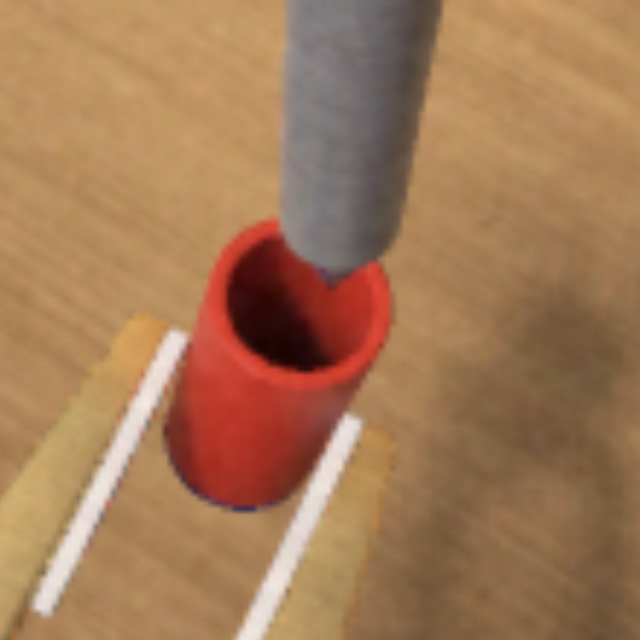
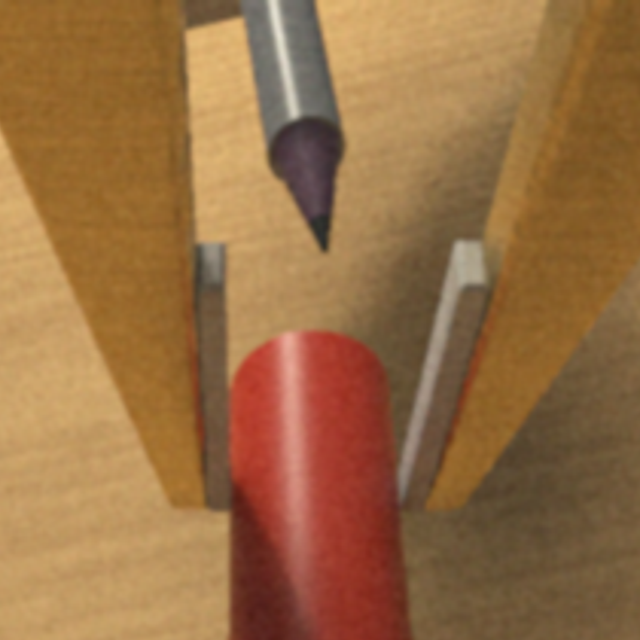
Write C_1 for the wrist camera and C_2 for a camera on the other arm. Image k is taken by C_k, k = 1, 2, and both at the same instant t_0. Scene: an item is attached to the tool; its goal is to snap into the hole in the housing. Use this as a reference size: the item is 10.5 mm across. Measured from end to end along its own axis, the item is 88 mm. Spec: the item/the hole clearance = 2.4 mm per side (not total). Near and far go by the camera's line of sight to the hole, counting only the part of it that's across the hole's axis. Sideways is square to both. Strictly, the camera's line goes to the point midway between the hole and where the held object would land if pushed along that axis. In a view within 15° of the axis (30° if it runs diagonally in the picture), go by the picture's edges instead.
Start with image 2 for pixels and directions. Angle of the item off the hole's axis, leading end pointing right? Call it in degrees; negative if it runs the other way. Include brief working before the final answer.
Leading end at (324, 249)
30 mm back along its center line: (294, 87)
If it were straight, that would be at (316, 107)
The difference has a component of 21.9 px left
At about 7.31 px/mm, that's 21.9 / 7.31 = 3.0 mm
Its back end leans asin(3.0 / 30) = 6° that way, so its leading end points right
Answer: 6
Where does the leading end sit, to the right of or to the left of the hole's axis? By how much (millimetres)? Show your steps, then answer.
Leading end at (324, 249), hole at (309, 392)
Gap along the axis ≈ 18.6 mm
Pushed straight in, it lands at (330, 354)
Its miss has a component of 23.4 px right
Scale that way ≈ 8.44 px/mm
Offset = 23.4 / 8.44 = 2.8 mm
Answer: 2.8 mm right
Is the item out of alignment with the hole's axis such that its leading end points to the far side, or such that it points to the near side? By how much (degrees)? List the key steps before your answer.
Leading end at (324, 249)
30 mm back along its center line: (294, 87)
If it were straight, that would be at (316, 107)
The difference has a component of 23.4 px to the near side
At about 7.31 px/mm, that's 23.4 / 7.31 = 3.2 mm
Its back end leans asin(3.2 / 30) = 6° that way, so its leading end points to the far side
Answer: 6° to the far side
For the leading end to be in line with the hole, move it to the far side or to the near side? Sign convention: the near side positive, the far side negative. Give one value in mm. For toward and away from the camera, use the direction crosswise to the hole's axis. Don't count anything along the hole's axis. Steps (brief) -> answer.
Image 2: leading end at (324, 249), hole at (309, 392)
Image 1: leading end at (331, 284), hole at (301, 299)
Let g be the gap along the axis, d the offset away from image 2's camera, and s the offset to the right in image 2
s ≈ 2.8 mm
In image 2 it looks 16.8 mm out along the axis: 0.69 g - 0.72 d + 0.01 s = 16.8
In image 1 it looks 2.4 mm out along the axis: 0.41 g + 0.9 d - 0.13 s = 2.4
Solving: g = 18.6 mm, d = -5.4 mm
Answer: -5.4
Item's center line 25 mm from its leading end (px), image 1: (344, 176)
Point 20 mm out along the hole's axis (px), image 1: (337, 218)
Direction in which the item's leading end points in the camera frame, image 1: [0.01, 0.35, 0.94]
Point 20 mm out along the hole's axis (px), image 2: (304, 281)
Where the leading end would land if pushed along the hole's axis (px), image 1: (298, 354)
